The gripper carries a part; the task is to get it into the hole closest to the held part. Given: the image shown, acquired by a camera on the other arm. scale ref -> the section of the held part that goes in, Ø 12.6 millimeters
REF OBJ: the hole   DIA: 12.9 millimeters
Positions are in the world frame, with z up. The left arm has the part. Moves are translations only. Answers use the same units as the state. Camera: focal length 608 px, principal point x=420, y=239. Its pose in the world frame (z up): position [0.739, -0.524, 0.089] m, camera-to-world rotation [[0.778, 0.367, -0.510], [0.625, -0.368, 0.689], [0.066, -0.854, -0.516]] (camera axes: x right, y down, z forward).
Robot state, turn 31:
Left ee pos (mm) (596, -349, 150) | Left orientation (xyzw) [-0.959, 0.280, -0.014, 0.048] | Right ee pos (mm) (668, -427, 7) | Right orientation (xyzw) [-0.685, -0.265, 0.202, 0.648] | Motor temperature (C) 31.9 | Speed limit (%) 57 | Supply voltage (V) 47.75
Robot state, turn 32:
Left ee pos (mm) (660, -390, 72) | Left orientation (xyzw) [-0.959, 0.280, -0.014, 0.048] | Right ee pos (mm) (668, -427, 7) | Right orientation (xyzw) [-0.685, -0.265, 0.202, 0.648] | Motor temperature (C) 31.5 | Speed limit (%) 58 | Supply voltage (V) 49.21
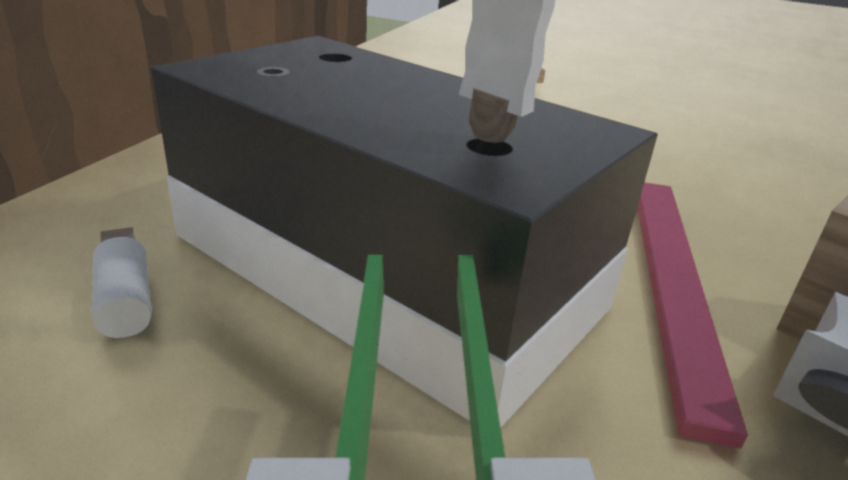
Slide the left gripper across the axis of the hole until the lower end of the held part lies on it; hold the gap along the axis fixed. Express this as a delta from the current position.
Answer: (1, 0, 0)
